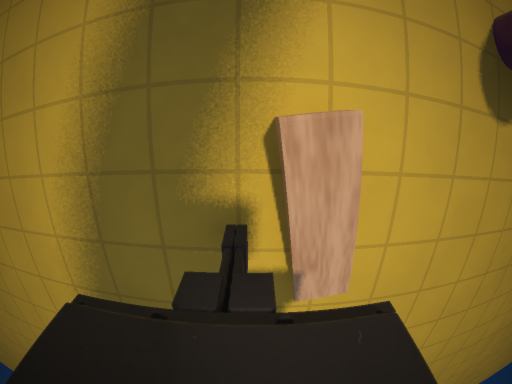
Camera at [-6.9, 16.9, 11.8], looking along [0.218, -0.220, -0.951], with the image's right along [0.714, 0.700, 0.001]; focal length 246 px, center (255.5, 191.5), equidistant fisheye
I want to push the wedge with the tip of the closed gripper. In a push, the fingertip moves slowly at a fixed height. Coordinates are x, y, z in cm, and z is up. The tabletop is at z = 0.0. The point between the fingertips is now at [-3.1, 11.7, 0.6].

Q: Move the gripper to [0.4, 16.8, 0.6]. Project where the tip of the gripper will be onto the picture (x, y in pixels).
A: [352, 220]

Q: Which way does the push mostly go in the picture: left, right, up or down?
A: right

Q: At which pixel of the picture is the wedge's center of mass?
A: [321, 198]

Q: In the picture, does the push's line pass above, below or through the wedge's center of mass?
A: Below it

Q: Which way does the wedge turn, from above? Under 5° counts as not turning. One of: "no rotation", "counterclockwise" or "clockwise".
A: counterclockwise

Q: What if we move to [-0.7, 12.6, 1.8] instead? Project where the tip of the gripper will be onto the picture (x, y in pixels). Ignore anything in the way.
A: [284, 272]

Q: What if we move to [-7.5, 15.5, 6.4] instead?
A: [192, 142]
